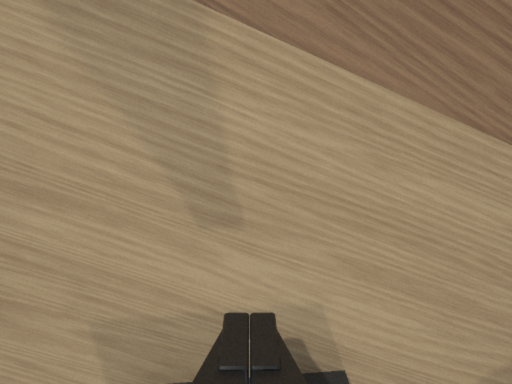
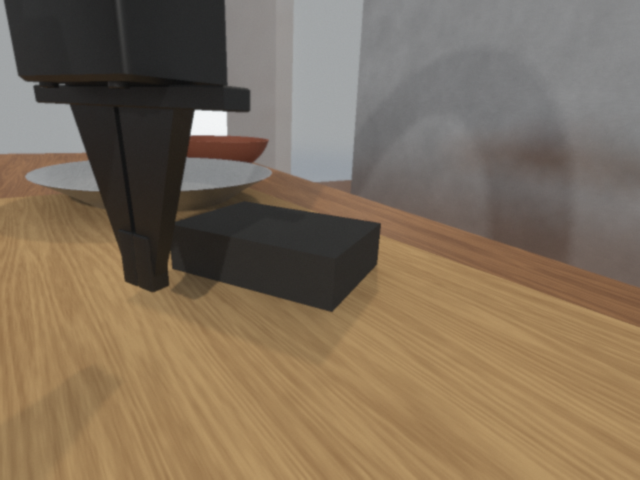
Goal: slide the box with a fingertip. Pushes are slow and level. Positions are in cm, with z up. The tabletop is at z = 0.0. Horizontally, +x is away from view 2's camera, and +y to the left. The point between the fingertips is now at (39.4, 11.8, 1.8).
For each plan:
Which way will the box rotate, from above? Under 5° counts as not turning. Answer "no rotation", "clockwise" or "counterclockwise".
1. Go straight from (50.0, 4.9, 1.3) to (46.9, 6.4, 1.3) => clockwise
